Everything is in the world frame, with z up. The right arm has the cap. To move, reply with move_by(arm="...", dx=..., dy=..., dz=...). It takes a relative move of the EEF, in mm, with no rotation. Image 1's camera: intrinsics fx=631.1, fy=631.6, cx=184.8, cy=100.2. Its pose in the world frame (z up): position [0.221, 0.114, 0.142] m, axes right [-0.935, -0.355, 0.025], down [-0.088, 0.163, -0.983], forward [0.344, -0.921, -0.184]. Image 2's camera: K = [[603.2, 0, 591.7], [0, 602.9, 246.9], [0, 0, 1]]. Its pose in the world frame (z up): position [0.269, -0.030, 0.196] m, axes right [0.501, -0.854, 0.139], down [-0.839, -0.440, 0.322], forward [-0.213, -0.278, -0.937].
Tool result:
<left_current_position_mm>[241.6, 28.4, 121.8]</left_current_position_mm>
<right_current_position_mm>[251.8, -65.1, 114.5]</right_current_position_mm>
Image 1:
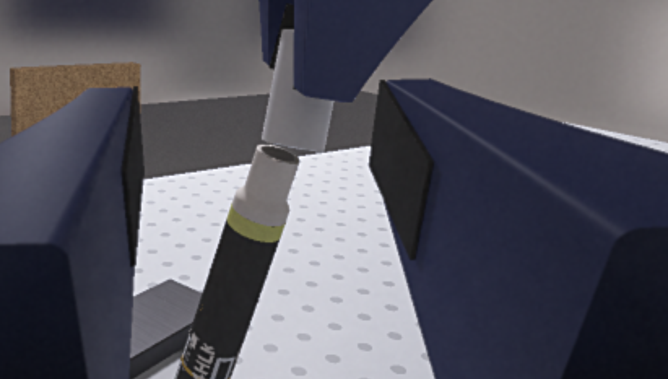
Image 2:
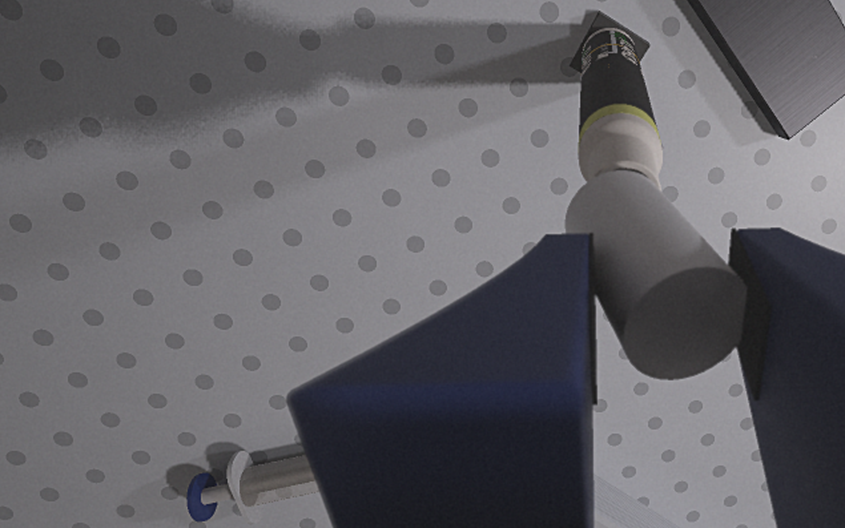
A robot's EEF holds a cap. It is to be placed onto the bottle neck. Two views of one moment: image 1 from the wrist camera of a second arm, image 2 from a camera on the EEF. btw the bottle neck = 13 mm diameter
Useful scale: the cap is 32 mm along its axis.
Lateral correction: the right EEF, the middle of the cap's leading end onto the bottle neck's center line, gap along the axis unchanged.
move_by(arm="right", dx=2.9, dy=-0.3, dz=0.8)
